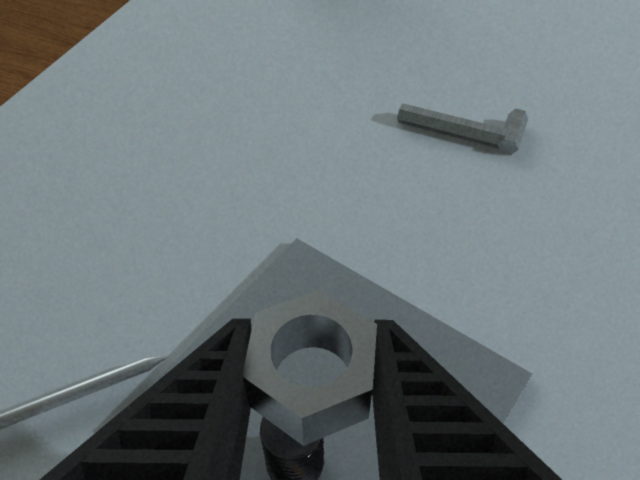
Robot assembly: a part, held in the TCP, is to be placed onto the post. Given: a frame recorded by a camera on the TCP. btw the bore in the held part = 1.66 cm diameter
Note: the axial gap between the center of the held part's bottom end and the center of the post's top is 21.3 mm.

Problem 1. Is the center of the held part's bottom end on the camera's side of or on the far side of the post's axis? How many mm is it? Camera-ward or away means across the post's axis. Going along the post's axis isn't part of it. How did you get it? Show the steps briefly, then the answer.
Lower end at (312, 380), post at (291, 426)
Gap along the axis ≈ 21.3 mm
Pushed straight on, it lands at (313, 421)
Its miss has a component of 3.1 px away from the camera
Scale that way ≈ 3.91 px/mm
Offset = 3.1 / 3.91 = 0.8 mm
Final answer: 0.8 mm to the far side
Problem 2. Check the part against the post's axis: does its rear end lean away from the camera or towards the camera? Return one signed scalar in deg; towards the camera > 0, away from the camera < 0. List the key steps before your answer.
If it were straight, the part would be seen about 27° from end-on
It's seen about 27° from end-on
Its rear end leans 27 - 27 = 0°
Final answer: 0
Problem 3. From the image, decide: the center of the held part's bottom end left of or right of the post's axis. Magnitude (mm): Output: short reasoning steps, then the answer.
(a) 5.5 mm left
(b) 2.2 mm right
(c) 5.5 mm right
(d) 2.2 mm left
Lower end at (312, 380), post at (291, 426)
Gap along the axis ≈ 21.3 mm
Pushed straight on, it lands at (313, 421)
Its miss has a component of 22.6 px right
Scale that way ≈ 4.11 px/mm
Offset = 22.6 / 4.11 = 5.5 mm
Final answer: c
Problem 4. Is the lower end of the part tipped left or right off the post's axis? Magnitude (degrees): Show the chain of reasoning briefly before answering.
Lower end at (312, 380)
10 mm back along its center line: (311, 358)
If it were straight, that would be at (311, 358)
The difference has a component of 0.2 px right
At about 4.85 px/mm, that's 0.2 / 4.85 = 0.0 mm
Its rear end leans asin(0.0 / 10) = 0° that way
Final answer: 0°
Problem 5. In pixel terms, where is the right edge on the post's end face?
(321, 424)
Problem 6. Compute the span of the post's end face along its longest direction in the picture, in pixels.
60
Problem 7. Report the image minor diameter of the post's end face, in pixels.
56
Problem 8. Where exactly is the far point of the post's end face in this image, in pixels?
(289, 399)
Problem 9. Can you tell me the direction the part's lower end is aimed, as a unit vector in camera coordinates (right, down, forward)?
[0.00, 0.64, 0.77]
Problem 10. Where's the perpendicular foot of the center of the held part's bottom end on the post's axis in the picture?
(287, 386)
